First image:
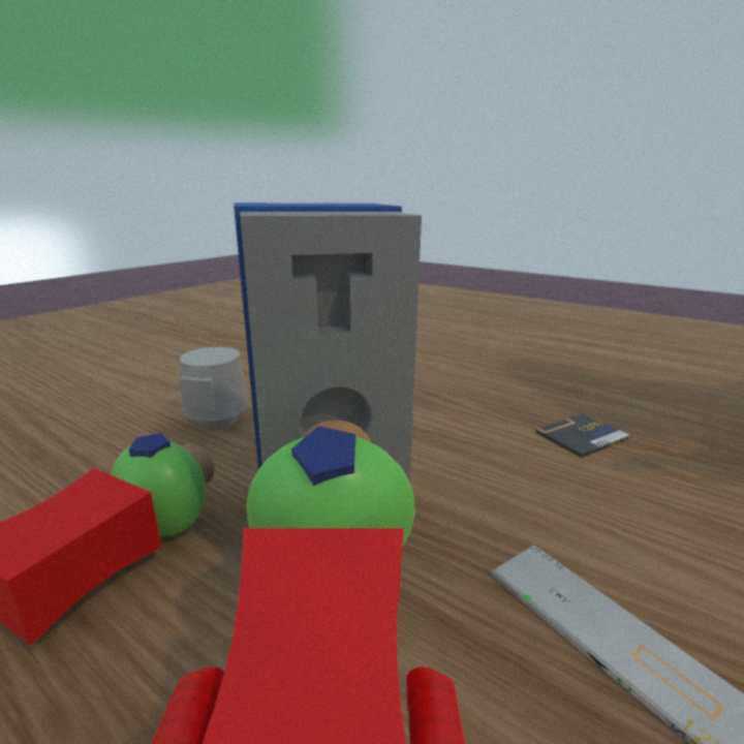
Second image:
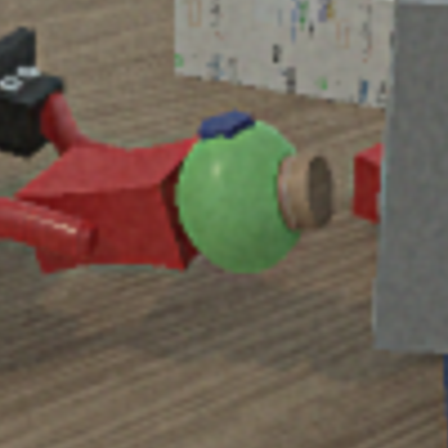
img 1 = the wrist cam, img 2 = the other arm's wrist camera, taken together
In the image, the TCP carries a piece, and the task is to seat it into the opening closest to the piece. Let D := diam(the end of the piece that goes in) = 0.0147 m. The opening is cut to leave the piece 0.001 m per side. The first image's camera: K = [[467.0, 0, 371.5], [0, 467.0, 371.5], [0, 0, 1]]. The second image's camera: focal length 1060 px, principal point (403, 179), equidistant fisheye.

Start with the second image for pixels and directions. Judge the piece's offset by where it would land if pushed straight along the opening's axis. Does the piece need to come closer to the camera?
Yes.

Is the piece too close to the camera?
No.

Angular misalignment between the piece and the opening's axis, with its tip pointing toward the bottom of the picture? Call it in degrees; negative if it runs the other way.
-7

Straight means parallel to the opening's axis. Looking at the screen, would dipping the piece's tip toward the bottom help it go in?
Yes

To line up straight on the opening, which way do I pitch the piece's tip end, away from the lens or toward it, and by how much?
Away from the lens, 20°

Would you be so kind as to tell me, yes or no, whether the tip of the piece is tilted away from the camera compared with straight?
No
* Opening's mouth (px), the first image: (336, 421)
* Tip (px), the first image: (336, 444)
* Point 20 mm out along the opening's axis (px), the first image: (355, 466)
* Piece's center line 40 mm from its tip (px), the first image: (320, 645)
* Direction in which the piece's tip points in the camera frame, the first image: [0.00, -0.60, 0.80]
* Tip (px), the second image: (320, 190)
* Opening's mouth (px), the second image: (381, 202)
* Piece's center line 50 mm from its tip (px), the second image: (102, 206)
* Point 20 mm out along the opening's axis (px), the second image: (275, 196)
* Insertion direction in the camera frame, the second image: [1.00, 0.06, 0.04]
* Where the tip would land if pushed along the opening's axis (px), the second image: (381, 194)
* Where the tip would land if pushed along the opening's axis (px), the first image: (327, 420)

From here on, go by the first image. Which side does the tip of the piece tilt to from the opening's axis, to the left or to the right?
Right
